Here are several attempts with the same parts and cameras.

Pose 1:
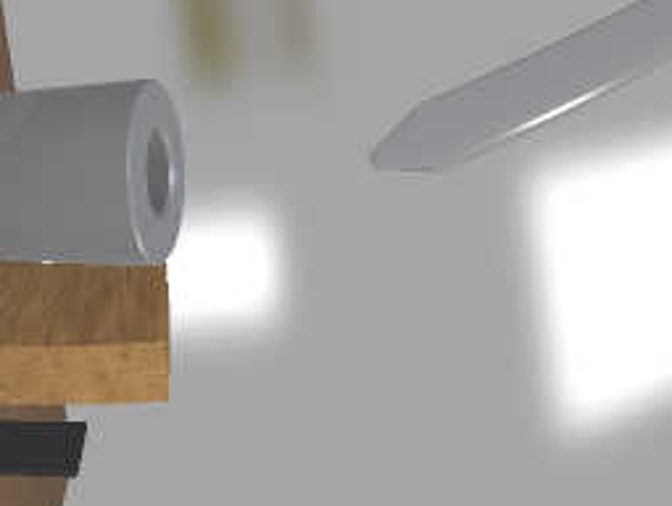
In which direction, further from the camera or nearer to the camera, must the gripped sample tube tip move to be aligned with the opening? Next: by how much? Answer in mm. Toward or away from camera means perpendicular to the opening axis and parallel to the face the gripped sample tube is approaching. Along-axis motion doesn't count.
further, 4.8 mm
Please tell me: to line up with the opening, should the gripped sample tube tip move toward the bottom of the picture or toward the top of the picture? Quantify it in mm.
up, 0.2 mm
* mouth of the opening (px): [161, 172]

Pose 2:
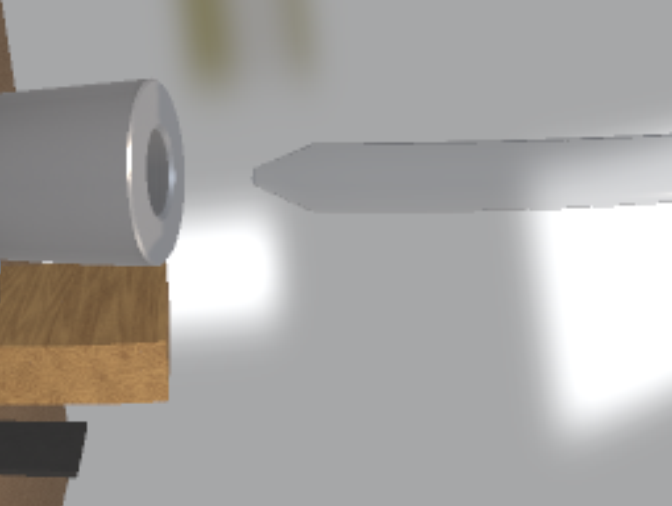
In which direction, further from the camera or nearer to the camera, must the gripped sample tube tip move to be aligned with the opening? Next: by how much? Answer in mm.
further, 0.8 mm
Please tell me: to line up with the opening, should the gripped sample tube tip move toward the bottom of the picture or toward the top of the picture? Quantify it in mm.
up, 1.2 mm
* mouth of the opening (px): [161, 172]

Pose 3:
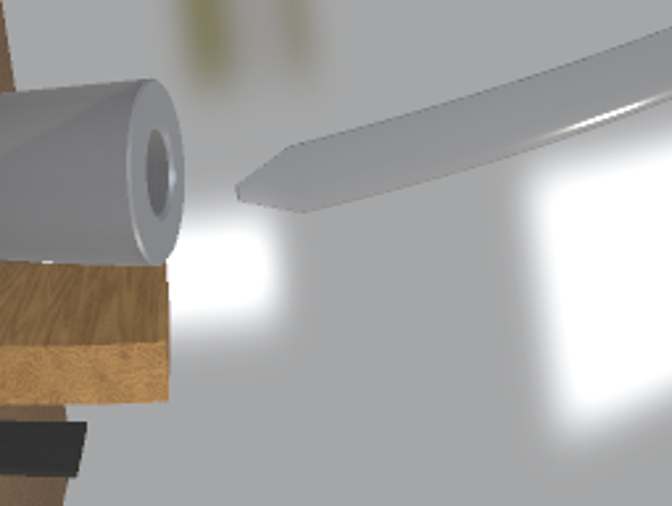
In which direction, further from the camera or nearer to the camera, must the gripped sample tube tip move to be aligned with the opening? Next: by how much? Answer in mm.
further, 2.8 mm
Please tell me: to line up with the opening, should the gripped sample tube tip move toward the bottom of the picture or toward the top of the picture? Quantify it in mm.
up, 3.4 mm
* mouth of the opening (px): [161, 172]

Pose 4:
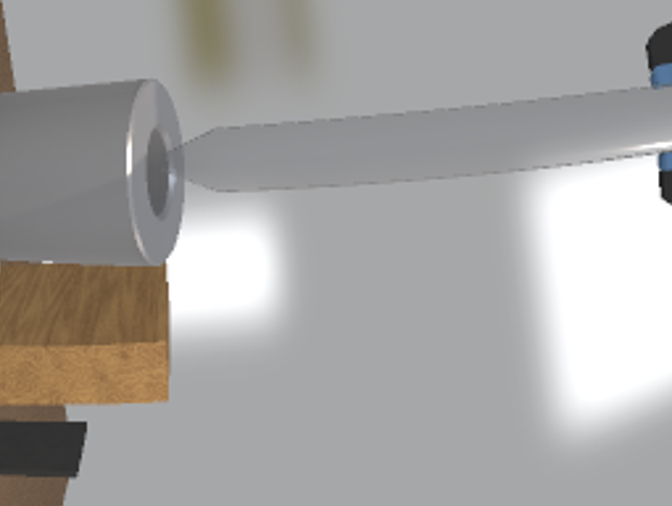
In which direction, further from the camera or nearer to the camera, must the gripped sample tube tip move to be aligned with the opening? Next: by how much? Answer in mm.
nearer, 0.1 mm
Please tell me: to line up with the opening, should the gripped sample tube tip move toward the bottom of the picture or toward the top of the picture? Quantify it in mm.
down, 1.3 mm
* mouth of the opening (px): [161, 172]

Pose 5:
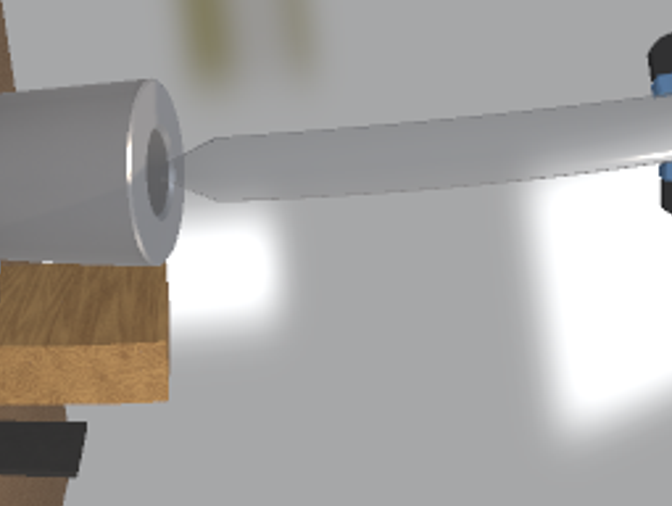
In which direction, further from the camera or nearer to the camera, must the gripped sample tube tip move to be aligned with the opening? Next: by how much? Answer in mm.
0.0 mm
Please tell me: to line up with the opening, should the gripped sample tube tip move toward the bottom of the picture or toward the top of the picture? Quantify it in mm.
0.0 mm
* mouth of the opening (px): [161, 172]

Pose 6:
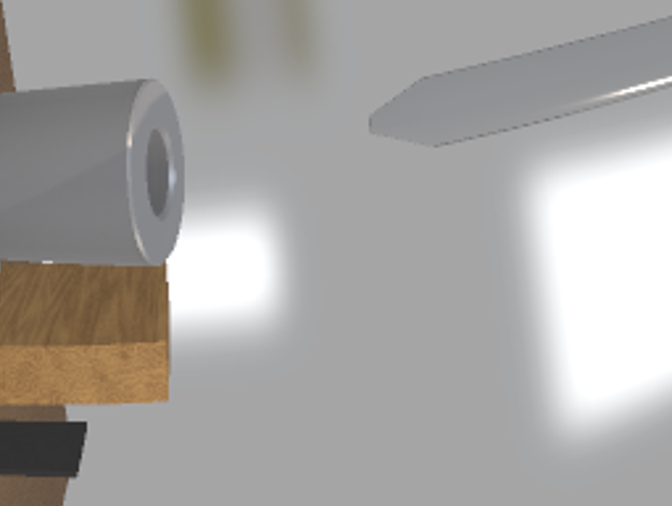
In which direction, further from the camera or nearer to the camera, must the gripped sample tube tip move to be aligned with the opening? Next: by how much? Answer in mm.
further, 2.7 mm
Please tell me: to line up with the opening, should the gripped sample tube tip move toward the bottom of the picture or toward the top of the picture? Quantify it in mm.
down, 4.5 mm
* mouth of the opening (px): [161, 172]

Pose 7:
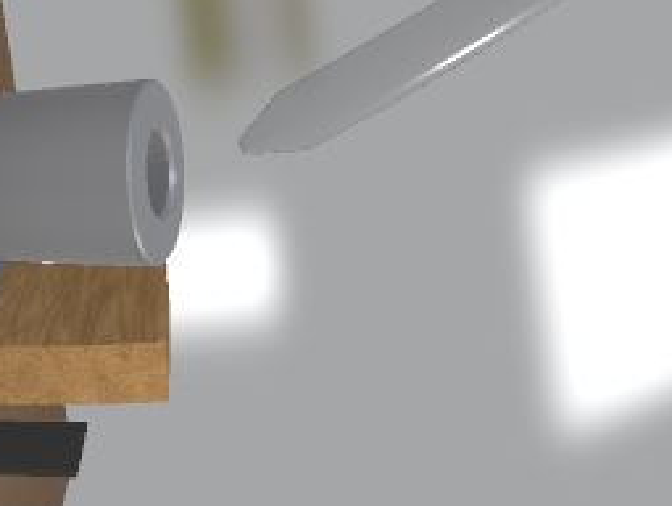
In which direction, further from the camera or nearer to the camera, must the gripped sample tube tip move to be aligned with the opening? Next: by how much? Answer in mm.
nearer, 0.3 mm
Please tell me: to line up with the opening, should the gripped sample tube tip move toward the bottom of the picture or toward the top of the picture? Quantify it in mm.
down, 2.9 mm
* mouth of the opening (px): [161, 172]

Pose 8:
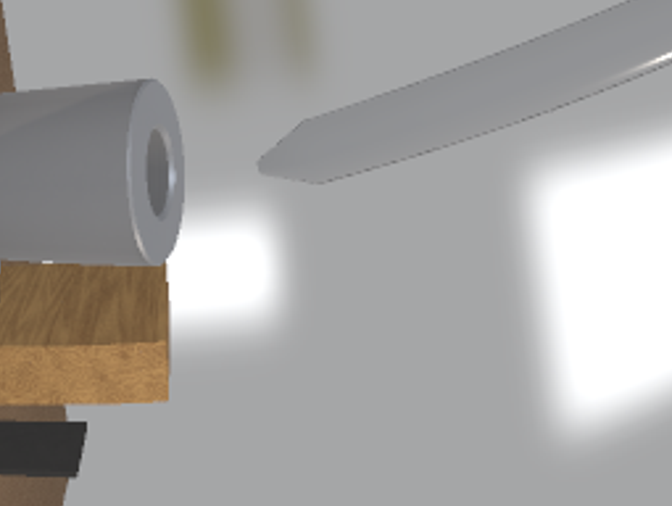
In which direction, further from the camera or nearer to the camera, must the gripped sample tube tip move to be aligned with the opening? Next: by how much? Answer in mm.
nearer, 3.0 mm
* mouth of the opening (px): [161, 172]
